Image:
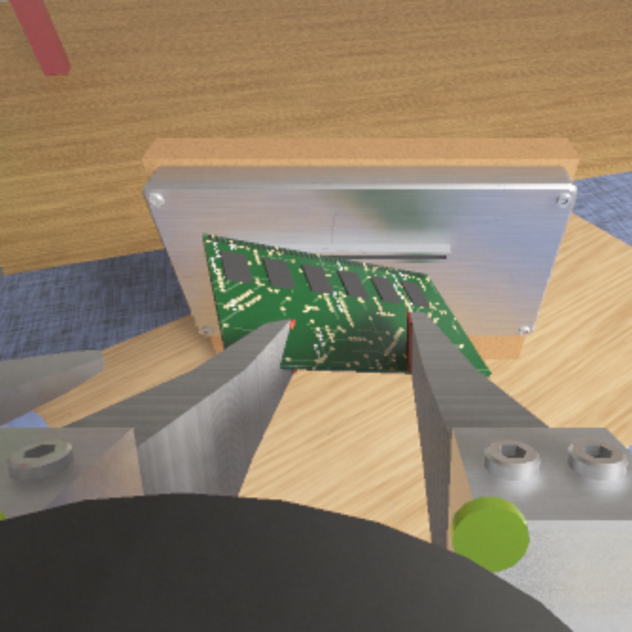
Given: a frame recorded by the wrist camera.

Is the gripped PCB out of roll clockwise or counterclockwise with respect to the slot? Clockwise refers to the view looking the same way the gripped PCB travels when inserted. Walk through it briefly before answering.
Across its leading end, its midline runs from (209, 236) to (421, 274)
Matched to the slot, that would run from (211, 284) to (435, 234)
So it's rolled about 27° clockwise
Answer: Clockwise
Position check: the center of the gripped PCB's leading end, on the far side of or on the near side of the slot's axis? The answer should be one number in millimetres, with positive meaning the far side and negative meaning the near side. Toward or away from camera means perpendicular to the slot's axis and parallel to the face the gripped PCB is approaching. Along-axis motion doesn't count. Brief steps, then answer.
Leading end at (329, 257), slot at (335, 257)
Gap along the axis ≈ 15.0 mm
Pushed straight in, it lands at (332, 234)
Its miss has a component of 22.0 px to the near side
Scale that way ≈ 1.98 px/mm
Offset = 22.0 / 1.98 = 11.1 mm
Answer: -11.1
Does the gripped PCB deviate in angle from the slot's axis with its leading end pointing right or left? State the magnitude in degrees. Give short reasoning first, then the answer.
Leading end at (329, 257)
50 mm back along its center line: (372, 351)
If it were straight, that would be at (316, 357)
The difference has a component of 55.2 px right
At about 3.2 px/mm, that's 55.2 / 3.2 = 17.2 mm
Its rear end leans asin(17.2 / 50) = 20° that way, so its leading end points left
Answer: Left, 20°
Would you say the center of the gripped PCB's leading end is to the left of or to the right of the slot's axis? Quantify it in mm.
Left, 2.2 mm
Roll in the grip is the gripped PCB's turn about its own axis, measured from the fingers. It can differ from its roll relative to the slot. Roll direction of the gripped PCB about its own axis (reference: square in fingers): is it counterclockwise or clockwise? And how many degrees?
Clockwise, 27°
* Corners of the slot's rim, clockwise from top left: (228, 255), (441, 255), (441, 259), (229, 259)
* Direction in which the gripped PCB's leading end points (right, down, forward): [-0.35, -0.70, 0.63]
